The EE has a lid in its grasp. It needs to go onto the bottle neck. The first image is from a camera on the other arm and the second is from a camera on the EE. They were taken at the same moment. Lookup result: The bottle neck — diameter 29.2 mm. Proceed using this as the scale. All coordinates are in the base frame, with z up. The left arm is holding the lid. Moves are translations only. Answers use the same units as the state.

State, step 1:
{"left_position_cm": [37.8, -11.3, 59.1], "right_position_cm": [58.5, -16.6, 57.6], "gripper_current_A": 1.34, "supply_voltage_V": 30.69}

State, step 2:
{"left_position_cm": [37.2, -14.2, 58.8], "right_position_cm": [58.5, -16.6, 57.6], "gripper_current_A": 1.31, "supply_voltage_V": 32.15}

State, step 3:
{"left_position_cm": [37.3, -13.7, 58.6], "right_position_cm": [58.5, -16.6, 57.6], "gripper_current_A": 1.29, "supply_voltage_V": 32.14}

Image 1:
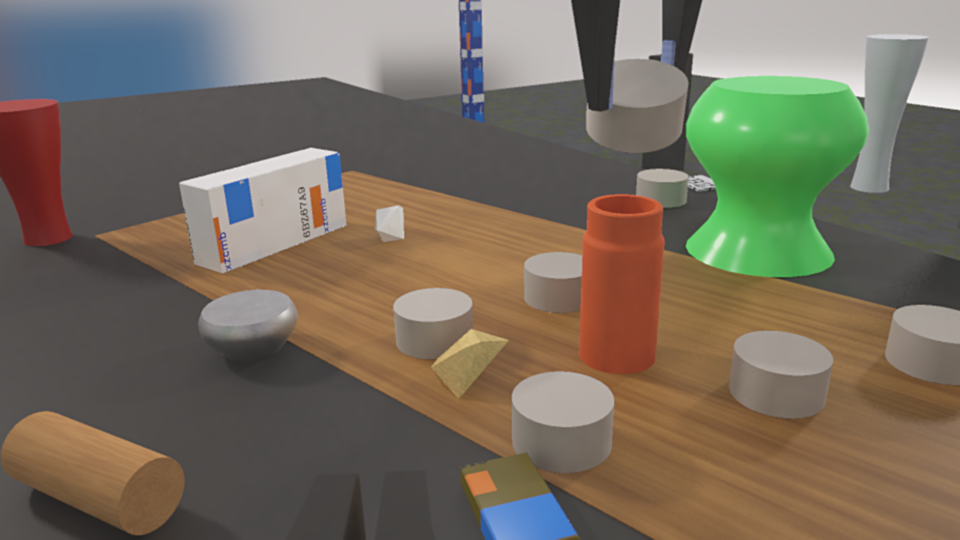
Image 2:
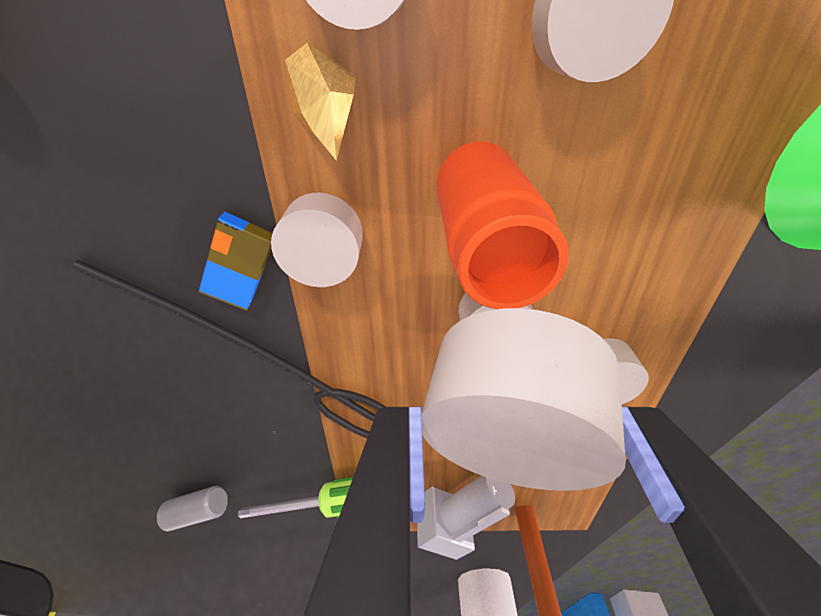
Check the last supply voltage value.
32.14 V
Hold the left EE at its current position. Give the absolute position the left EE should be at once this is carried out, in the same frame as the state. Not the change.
[37.3, -13.7, 58.6]
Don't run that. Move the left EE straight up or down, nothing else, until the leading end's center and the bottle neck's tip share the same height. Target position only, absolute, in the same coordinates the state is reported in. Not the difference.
[37.3, -13.7, 55.4]
